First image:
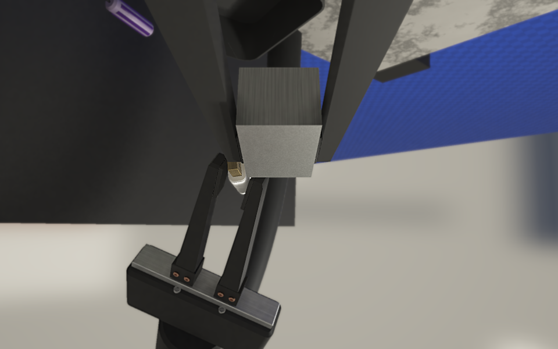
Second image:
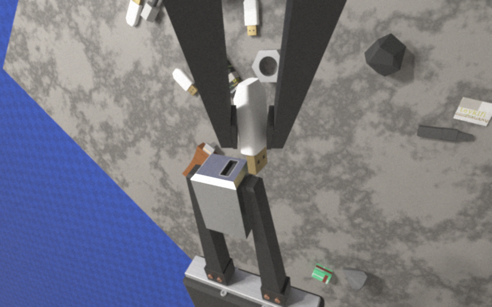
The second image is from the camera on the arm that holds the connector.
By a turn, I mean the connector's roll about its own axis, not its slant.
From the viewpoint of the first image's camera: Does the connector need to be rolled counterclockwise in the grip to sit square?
No
